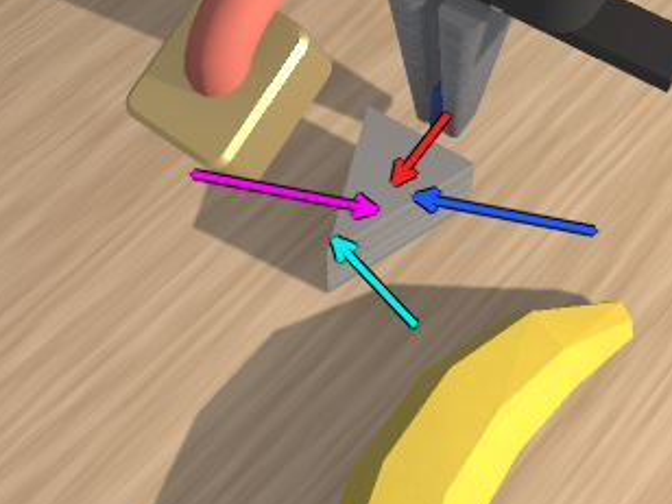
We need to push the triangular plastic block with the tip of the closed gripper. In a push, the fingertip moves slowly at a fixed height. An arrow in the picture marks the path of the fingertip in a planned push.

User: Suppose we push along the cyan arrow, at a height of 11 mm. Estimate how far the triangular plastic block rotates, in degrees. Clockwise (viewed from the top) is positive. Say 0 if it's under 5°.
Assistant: 35
